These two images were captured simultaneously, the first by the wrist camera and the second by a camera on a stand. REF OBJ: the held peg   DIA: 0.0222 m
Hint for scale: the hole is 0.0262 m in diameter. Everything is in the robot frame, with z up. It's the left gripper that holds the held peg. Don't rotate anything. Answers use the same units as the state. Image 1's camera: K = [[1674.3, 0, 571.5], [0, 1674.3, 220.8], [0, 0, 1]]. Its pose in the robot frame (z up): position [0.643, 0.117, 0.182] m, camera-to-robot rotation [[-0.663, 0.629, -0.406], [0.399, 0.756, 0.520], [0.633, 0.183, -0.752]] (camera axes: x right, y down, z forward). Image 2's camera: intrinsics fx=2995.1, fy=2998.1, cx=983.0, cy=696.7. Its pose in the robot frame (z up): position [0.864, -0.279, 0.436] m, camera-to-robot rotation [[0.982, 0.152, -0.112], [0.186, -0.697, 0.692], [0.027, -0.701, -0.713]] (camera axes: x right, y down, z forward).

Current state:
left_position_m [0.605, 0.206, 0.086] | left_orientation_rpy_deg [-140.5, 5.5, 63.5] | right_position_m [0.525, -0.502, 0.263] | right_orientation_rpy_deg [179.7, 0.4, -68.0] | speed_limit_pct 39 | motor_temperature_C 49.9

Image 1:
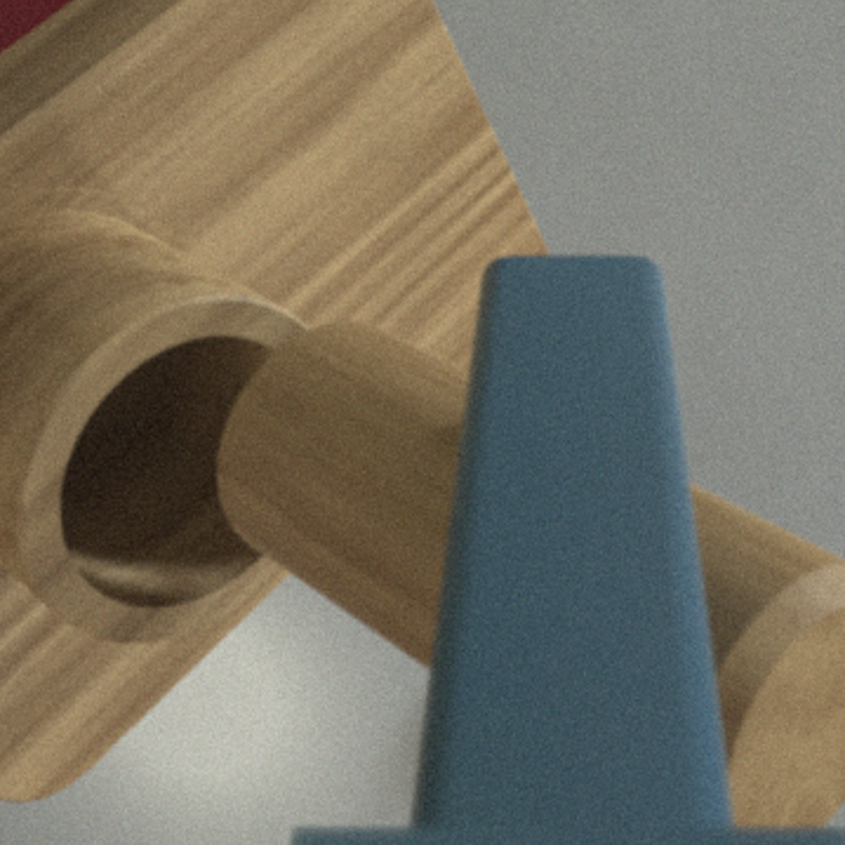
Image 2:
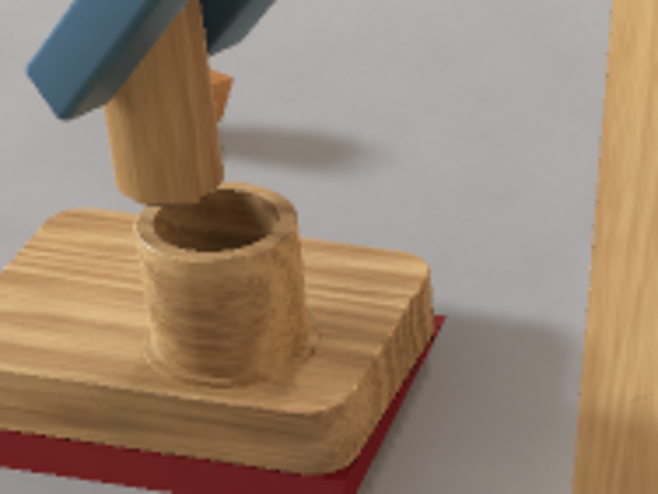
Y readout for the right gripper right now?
-0.502 m
